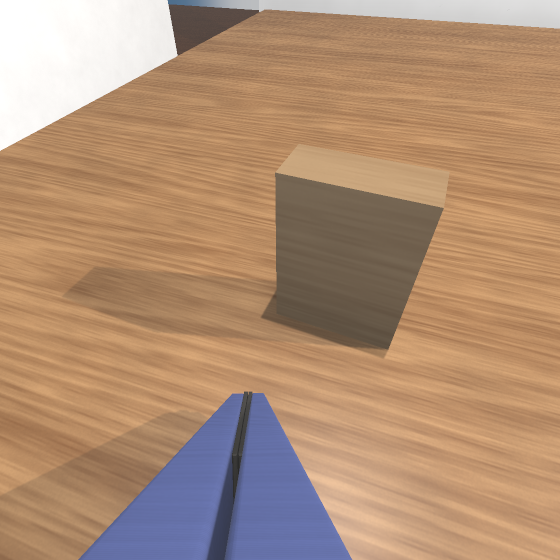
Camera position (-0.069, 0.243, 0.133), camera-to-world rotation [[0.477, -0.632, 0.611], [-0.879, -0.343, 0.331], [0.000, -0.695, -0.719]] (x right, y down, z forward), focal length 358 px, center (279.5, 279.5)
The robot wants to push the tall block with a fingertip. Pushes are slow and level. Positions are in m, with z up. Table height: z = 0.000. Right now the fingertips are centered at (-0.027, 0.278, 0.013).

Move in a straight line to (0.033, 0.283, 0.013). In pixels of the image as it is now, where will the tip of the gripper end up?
(311, 289)

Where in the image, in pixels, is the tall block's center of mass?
(347, 255)

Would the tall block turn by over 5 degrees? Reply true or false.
true
